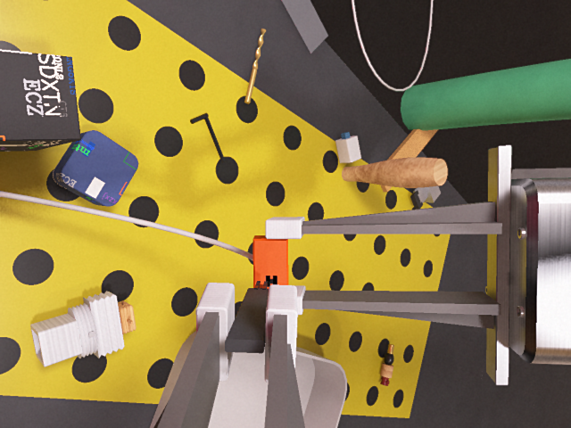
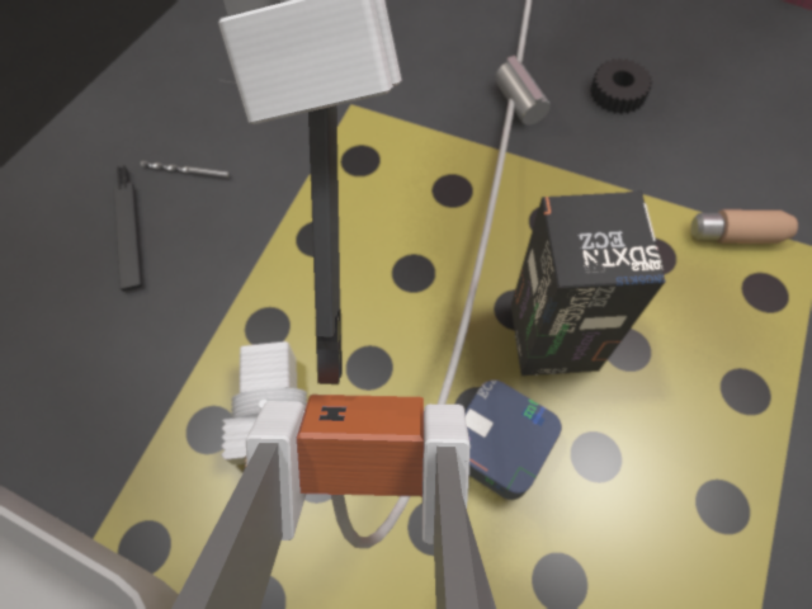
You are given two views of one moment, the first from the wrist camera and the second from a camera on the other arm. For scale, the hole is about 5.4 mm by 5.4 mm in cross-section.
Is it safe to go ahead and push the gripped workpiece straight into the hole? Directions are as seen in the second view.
No. Turn the gripped workpiece 2° counterclockwise, as seen from its tail end. Shift the gripped workpiece 4.3 mm toward the camera. Then guide it straight in.

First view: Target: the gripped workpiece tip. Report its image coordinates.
[262, 286]

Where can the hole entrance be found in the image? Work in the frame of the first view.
[271, 281]

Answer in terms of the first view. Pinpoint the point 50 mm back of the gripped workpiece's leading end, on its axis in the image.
[253, 314]

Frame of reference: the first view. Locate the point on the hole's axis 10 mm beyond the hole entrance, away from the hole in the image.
[271, 285]

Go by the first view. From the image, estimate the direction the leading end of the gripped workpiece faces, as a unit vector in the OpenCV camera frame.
[0.01, -0.04, 1.00]

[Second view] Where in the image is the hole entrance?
[332, 413]

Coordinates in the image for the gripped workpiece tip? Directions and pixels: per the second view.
[330, 379]

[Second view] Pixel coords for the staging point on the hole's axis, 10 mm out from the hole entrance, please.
[331, 375]

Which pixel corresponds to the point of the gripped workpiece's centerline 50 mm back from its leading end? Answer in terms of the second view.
[324, 157]

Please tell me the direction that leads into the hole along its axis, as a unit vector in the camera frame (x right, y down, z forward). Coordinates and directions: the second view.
[-0.01, 0.91, 0.41]

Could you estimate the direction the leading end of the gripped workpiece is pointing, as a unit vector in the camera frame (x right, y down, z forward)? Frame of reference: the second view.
[-0.02, 0.92, 0.39]

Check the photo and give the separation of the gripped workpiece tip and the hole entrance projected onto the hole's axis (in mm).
6.4 mm

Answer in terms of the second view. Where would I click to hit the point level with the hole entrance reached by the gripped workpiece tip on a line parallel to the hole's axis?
[331, 403]

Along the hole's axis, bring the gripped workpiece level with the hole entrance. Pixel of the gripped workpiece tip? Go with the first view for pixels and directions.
[262, 283]

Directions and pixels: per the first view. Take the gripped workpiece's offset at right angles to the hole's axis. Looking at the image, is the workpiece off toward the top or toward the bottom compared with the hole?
It's off toward the bottom of the image.

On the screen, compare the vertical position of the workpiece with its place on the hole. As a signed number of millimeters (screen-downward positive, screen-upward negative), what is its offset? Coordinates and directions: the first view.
+1.0 mm
